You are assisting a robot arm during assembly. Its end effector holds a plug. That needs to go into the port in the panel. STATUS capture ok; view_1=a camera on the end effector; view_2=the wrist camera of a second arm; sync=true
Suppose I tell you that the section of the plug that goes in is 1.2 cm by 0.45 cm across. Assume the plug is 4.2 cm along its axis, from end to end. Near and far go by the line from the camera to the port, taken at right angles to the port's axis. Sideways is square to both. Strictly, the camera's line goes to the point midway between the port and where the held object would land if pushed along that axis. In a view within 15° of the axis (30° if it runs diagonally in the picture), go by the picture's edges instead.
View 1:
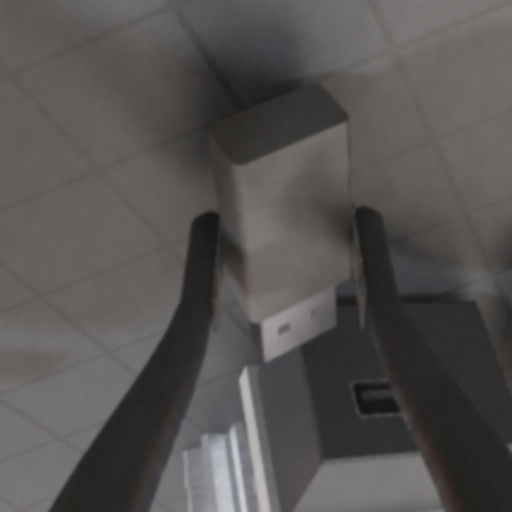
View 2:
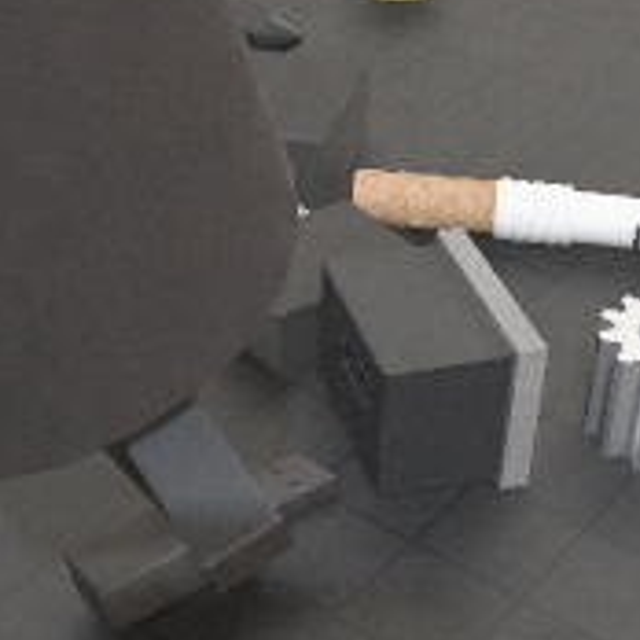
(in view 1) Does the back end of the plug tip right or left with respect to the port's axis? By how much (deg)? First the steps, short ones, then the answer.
Tip at (294, 333)
30 mm back along its center line: (283, 190)
If it were straight, that would be at (356, 205)
The difference has a component of 69.5 px left
At about 7.89 px/mm, that's 69.5 / 7.89 = 8.8 mm
Its back end leans asin(8.8 / 30) = 17° that way, so its tip points right
Final answer: Left, 17°
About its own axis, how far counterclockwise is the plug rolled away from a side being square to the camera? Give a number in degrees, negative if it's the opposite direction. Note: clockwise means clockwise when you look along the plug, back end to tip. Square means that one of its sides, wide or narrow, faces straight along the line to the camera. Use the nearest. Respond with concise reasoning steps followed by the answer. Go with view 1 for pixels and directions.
Across its tip, its midline runs from (258, 351) to (329, 314)
Square to the camera, that would run from (253, 336) to (335, 329)
So it's rolled about 25° counterclockwise
Final answer: 25
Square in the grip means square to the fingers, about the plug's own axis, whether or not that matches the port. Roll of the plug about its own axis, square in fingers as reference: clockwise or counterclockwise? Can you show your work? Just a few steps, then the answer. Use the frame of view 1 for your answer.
Across its tip, its midline runs from (258, 351) to (329, 314)
Square in the fingers, that would run from (253, 335) to (335, 330)
So it's rolled about 27° counterclockwise
Final answer: Counterclockwise
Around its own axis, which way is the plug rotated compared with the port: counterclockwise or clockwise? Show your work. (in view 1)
Across its tip, its midline runs from (258, 351) to (329, 314)
Matched to the port, that would run from (254, 341) to (334, 324)
So it's rolled about 17° counterclockwise
Final answer: Counterclockwise
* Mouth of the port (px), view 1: (393, 396)
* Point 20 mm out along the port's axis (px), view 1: (438, 327)
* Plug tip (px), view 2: (319, 474)
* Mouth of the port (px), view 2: (355, 371)
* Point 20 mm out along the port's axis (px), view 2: (240, 389)
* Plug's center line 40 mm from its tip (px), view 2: (97, 586)
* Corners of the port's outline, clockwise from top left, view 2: (345, 337), (368, 381), (366, 406), (344, 361)
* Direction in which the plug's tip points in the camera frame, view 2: [0.87, -0.41, 0.27]
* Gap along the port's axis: 11.6 mm
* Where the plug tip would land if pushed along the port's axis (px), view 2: (388, 462)
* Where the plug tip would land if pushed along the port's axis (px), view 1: (274, 373)
